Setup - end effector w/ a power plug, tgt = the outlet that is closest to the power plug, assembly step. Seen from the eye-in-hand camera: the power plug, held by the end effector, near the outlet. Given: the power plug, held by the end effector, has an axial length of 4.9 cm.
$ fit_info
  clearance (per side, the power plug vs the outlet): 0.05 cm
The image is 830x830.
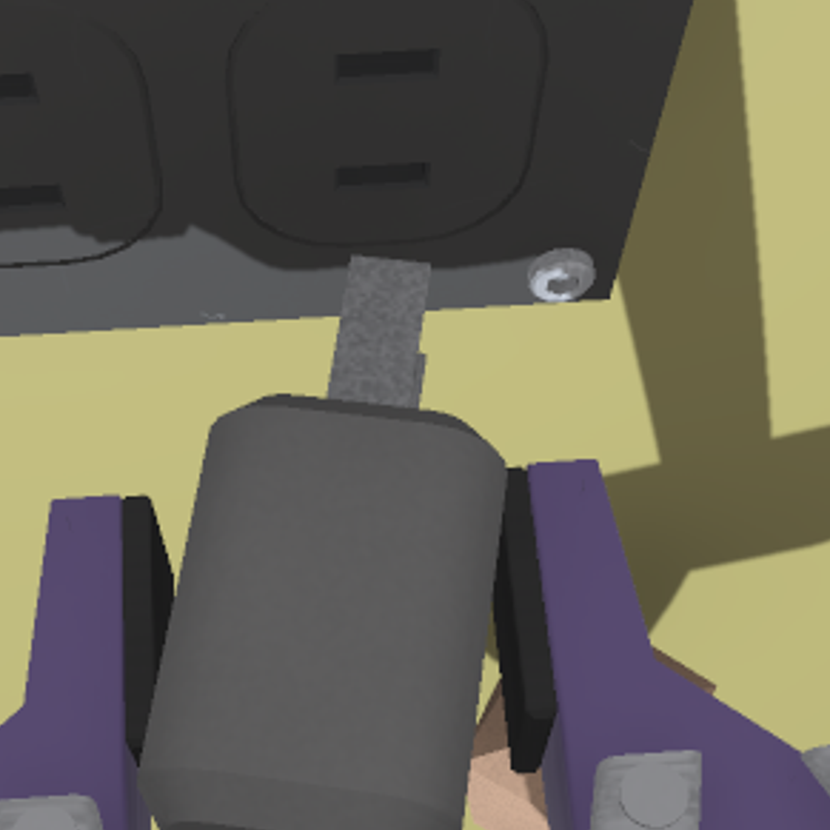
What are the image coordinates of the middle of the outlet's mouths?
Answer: [384, 125]

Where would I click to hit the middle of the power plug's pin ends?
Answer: [391, 309]

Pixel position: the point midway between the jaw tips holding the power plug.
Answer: [326, 520]

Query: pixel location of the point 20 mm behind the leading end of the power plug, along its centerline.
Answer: [355, 522]

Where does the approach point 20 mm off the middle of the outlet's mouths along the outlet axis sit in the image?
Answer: [405, 336]

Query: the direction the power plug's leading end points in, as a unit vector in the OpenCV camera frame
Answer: [0.16, -0.92, 0.36]

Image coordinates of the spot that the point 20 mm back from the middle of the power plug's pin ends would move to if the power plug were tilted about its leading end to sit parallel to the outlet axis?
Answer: [411, 523]

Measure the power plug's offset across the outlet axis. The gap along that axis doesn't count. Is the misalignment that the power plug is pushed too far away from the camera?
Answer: Yes

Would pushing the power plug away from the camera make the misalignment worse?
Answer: Yes

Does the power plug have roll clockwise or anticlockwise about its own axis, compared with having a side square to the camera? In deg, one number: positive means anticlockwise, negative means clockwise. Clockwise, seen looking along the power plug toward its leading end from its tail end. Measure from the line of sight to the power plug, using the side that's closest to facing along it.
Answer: +5

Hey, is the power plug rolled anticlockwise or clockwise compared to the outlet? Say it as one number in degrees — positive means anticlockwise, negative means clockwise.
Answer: +2

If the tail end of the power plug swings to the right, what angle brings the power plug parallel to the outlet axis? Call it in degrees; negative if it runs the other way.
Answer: +13

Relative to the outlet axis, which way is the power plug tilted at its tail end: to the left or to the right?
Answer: left
